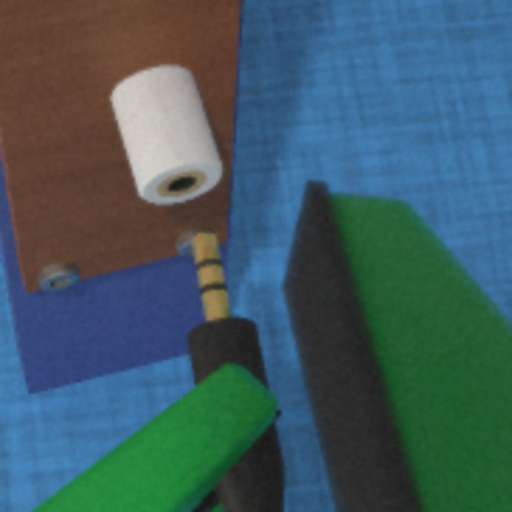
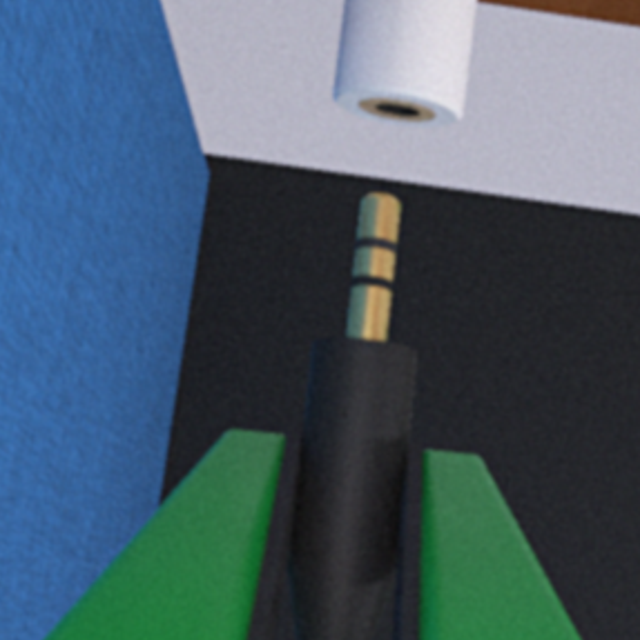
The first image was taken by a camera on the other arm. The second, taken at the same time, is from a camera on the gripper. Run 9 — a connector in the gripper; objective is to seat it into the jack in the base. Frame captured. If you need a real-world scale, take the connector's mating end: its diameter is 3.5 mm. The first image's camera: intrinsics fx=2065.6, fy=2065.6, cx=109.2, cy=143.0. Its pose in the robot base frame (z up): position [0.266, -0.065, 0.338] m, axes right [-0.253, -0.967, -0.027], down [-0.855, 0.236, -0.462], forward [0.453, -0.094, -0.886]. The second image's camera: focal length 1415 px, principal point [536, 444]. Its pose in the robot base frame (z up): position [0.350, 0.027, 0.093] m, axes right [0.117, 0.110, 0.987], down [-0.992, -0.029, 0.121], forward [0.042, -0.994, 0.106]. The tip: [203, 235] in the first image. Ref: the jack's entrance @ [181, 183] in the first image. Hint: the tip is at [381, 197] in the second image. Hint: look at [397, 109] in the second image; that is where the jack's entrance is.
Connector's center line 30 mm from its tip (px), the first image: [243, 448]
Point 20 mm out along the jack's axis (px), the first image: [223, 317]
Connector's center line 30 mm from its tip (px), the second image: [345, 528]
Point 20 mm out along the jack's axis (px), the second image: [370, 329]
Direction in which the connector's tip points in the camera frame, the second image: [0.09, -0.99, 0.15]
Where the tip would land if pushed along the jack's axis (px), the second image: [392, 111]
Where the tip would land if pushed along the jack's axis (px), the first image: [187, 184]
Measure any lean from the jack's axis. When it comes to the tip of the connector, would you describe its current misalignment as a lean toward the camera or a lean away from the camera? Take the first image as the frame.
Away
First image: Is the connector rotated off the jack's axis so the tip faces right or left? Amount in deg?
Right, 6 deg
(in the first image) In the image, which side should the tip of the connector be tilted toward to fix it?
Left
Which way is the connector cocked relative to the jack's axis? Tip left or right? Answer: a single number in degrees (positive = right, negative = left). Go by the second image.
-1
